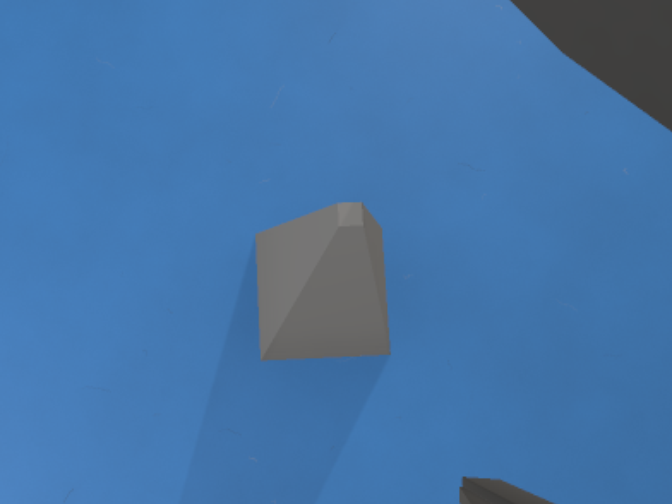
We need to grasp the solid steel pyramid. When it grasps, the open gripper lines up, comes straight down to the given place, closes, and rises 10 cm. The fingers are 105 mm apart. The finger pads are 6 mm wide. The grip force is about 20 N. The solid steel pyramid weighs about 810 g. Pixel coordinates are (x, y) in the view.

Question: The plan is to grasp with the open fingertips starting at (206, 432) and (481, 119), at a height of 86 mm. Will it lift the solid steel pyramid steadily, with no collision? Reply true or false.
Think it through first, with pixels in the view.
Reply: Way in: clear.
The fingers overlap it by 21 mm from their tips.
They meet a corner or a slope.
That's too steep for friction to hold.
Answer: false
